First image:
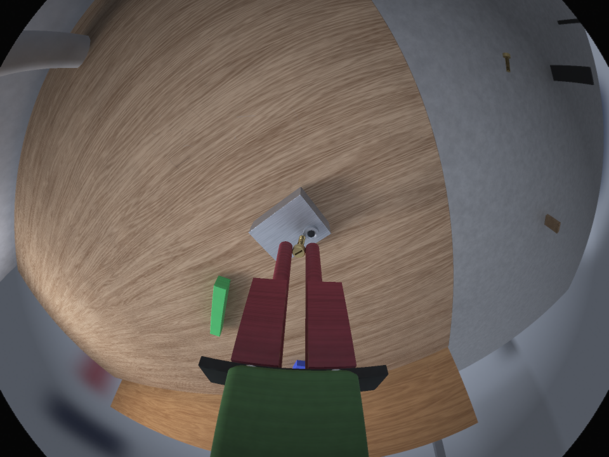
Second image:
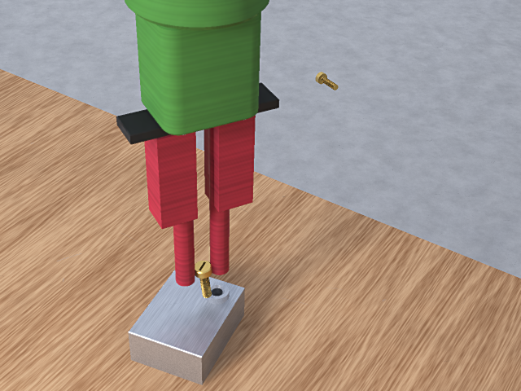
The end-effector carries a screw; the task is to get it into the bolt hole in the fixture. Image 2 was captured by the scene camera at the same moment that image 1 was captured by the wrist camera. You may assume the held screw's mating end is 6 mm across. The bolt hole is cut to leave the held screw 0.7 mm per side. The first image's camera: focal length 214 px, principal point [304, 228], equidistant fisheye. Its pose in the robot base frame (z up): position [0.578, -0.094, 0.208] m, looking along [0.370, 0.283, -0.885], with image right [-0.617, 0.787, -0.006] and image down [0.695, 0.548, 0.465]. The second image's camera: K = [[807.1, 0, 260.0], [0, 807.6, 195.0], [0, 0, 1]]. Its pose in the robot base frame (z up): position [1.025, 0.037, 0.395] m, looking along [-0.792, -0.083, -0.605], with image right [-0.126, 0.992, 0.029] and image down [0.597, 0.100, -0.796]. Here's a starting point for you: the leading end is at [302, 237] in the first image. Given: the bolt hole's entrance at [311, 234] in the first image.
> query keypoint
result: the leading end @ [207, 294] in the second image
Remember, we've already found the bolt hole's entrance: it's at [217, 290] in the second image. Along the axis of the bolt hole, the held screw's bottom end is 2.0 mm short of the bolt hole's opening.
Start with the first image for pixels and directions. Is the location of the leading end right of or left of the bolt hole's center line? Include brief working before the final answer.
Leading end at [302, 237], bolt hole at [311, 234]
Gap along the axis ≈ 2.0 mm
Pushed straight in, it lands at [302, 236]
Its miss has a component of 8.8 px left
Scale that way ≈ 1.05 px/mm
Offset = 8.8 / 1.05 = 8.4 mm
=> left

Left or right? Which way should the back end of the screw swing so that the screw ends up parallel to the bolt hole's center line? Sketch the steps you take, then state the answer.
Leading end at [302, 237]
20 mm back along its center line: [299, 249]
If it were straight, that would be at [302, 249]
The difference has a component of 2.6 px left
At about 1.15 px/mm, that's 2.6 / 1.15 = 2.3 mm
Its back end leans asin(2.3 / 20) = 7° that way, so its leading end points right
=> right

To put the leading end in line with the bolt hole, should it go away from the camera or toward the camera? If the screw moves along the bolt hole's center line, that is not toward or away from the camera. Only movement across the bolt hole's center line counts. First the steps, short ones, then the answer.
The first image: leading end at [302, 237], bolt hole at [311, 234]
The second image: leading end at [207, 294], bolt hole at [217, 290]
Let g be the gap along the axis, d the offset away from the first image's camera, and s the offset to the right in the first image
s ≈ -8.4 mm
In the first image it looks 2.6 mm out along the axis: 0.49 g + 0.87 d + 0.04 s = 2.6
In the second image it looks -2.8 mm out along the axis: 0.72 g - 0.61 d + 0.33 s = -2.8
Solving: g = 1.9 mm, d = 2.3 mm
=> toward
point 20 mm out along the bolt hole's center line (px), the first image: [311, 245]
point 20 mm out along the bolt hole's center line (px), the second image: [216, 267]
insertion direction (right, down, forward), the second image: [-0.03, 0.80, 0.60]
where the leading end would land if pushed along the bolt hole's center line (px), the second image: [207, 297]

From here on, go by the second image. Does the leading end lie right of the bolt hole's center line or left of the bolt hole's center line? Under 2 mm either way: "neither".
left

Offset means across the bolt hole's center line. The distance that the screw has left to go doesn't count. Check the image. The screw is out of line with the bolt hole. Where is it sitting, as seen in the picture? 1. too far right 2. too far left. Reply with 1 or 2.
2
